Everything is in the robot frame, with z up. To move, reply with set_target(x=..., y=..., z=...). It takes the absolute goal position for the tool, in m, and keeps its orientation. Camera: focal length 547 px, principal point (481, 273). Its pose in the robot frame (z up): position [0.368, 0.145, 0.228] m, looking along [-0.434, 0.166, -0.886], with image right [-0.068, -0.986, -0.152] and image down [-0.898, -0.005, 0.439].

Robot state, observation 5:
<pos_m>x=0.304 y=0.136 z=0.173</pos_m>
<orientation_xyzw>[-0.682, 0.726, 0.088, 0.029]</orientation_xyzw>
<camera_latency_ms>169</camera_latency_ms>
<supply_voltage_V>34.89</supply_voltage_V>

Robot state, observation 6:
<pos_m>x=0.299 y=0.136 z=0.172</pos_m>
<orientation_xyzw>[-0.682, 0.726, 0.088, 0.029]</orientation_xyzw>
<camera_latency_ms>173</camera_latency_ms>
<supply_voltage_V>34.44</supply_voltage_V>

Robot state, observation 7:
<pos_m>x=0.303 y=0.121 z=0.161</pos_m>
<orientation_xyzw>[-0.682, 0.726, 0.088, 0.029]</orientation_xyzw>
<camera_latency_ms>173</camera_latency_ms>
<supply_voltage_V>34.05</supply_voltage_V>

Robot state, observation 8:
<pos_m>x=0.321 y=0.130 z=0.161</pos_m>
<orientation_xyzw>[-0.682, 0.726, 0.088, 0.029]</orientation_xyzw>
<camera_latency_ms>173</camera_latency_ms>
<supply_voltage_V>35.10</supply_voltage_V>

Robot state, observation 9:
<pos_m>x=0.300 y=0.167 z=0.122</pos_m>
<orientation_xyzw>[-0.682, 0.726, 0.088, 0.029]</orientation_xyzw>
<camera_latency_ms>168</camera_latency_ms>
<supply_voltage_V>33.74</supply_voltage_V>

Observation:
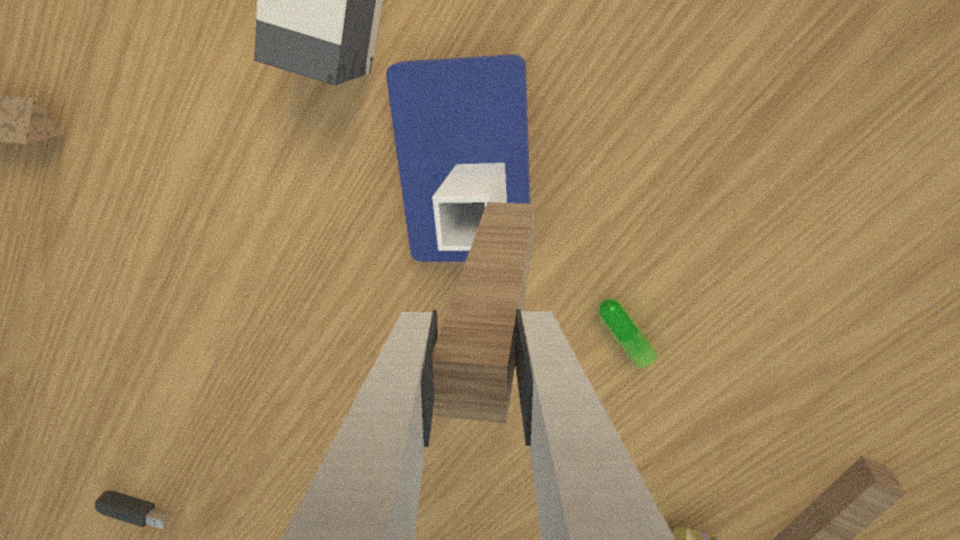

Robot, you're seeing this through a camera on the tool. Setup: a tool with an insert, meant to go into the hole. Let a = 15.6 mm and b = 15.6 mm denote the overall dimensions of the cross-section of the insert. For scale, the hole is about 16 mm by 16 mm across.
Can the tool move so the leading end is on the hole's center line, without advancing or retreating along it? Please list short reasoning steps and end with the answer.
Now at x=0.300 y=0.167 z=0.122
Move by x=0.000 y=0.017 z=0.000
x: 0.300 + 0.000 = 0.300
y: 0.167 + 0.017 = 0.184
z: 0.122 + 0.000 = 0.122
Final answer: set_target(x=0.300, y=0.184, z=0.122)
